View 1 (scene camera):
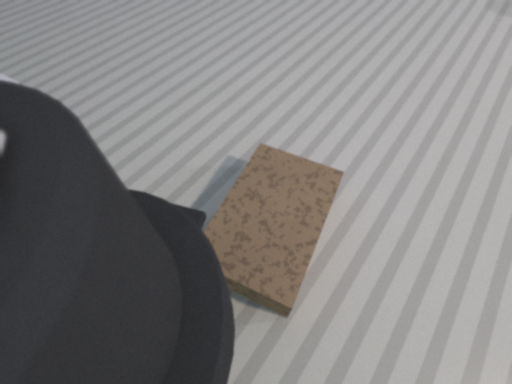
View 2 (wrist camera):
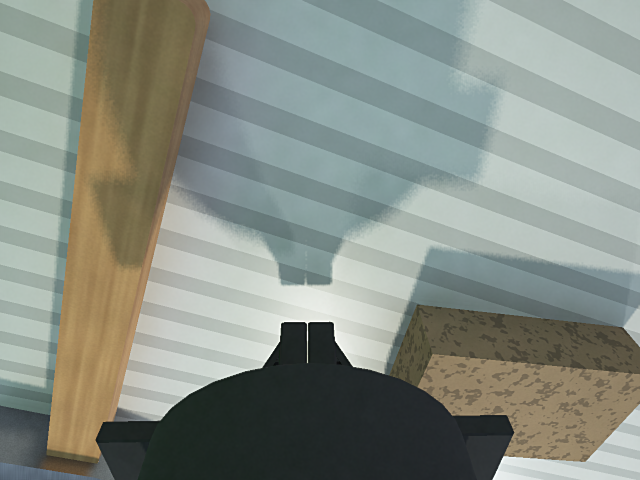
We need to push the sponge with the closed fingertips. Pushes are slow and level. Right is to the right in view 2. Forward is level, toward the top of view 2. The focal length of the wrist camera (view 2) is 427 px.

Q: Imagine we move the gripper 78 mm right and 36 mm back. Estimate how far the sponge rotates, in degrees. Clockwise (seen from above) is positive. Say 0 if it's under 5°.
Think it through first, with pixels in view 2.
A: The push goes from (307, 329) to (492, 386).
In view 2, it goes mostly right.
The center of mass is at (506, 387).
The push's line passes through the center of mass.
Pushing right, through the center of mass, slides it with almost no turn.
Answer: 0

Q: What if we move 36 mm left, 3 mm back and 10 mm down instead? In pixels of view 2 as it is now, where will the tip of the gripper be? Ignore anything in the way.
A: (215, 316)
